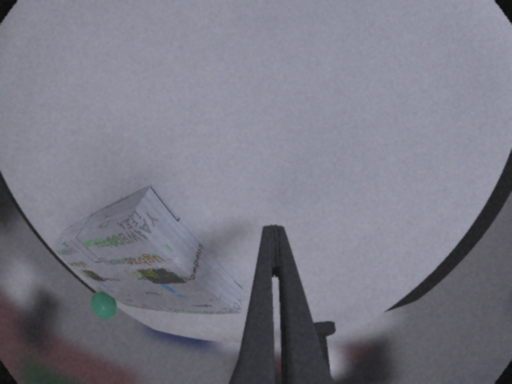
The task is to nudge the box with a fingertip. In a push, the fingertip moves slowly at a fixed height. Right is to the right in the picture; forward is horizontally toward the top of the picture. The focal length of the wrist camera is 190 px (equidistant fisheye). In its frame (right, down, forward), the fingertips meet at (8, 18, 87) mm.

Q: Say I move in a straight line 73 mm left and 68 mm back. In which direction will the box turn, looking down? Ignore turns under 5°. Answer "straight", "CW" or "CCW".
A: CW

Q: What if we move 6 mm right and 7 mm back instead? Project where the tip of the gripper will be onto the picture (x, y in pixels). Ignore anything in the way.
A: (283, 240)

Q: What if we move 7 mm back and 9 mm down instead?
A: (271, 227)
